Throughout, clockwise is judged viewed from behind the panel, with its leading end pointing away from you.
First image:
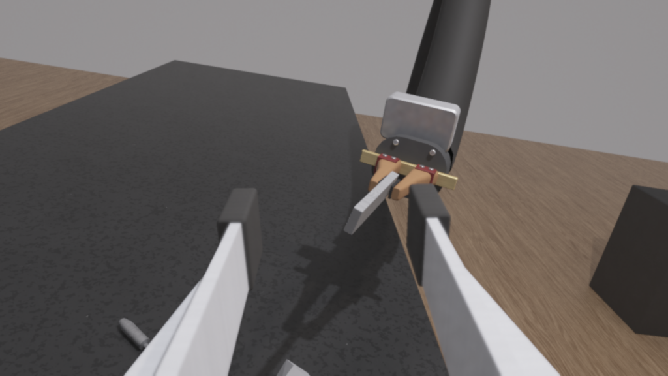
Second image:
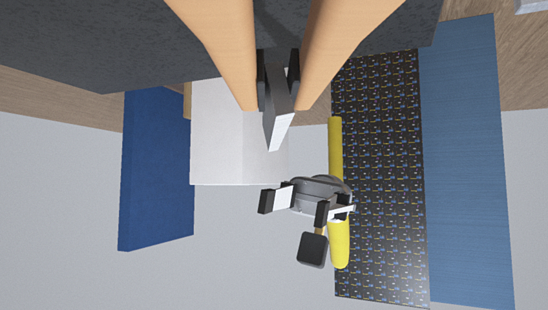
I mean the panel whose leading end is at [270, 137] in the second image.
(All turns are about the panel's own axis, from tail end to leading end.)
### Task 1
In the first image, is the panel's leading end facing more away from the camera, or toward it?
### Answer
toward
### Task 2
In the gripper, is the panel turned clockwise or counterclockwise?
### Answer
counterclockwise
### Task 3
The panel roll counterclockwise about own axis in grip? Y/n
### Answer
yes
